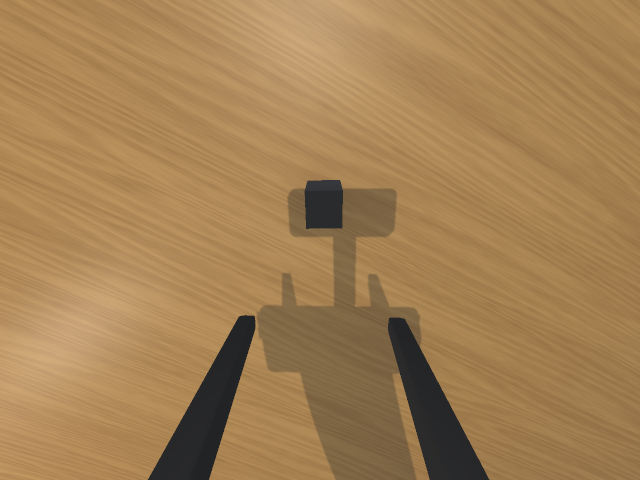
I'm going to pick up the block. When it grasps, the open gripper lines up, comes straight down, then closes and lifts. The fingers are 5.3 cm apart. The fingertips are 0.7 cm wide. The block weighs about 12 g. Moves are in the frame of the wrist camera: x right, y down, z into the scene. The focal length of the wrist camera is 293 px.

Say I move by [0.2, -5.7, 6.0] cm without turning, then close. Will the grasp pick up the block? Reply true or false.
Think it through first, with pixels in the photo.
Open fingertips: [280, 199] and [368, 200]
Their height above the table: 1.1 cm
Way in: clear.
The fingers overlap it by 1.8 cm from their tips.
Width at the pads: 2.0 cm
Once gripped, the pads press on it head-on.
Weight: about 12 g
Center of mass: [324, 203], 0.1 cm horizontally from the middle of where it's gripped
The pads can hold that.
Answer: true
